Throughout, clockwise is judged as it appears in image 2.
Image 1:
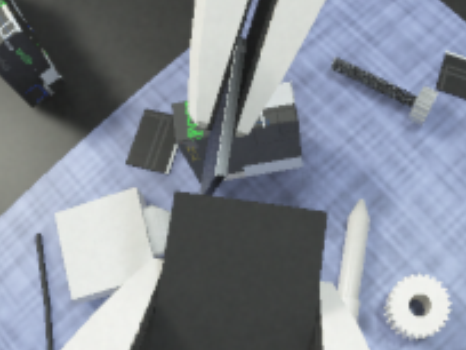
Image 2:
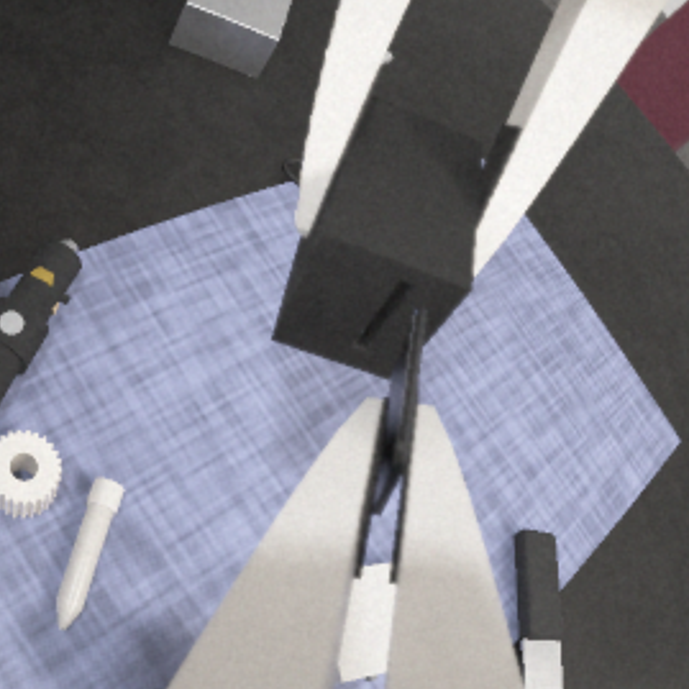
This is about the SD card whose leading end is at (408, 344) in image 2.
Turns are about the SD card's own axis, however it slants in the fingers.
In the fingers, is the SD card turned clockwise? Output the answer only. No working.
yes
